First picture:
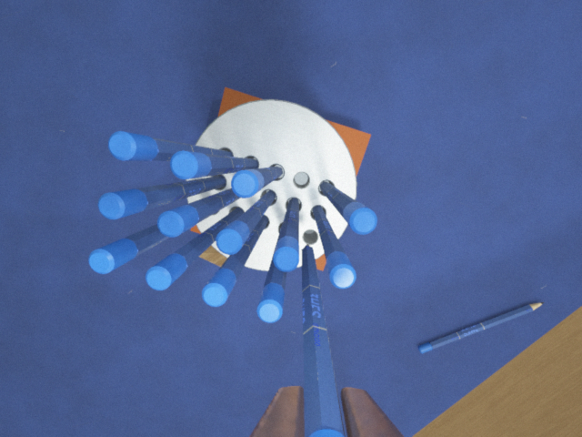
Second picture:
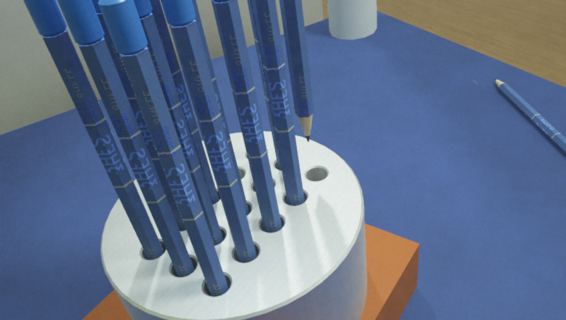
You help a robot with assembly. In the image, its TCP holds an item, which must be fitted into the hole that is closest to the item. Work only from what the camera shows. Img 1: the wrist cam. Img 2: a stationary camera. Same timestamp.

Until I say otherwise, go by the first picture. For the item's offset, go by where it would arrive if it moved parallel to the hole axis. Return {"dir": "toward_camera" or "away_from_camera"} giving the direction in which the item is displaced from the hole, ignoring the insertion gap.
{"dir": "toward_camera"}
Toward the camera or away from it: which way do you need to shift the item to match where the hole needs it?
Away
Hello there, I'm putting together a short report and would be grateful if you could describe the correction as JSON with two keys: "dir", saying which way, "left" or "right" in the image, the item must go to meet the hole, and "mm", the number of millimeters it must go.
{"dir": "right", "mm": 3}
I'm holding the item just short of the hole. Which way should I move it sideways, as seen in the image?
Right.
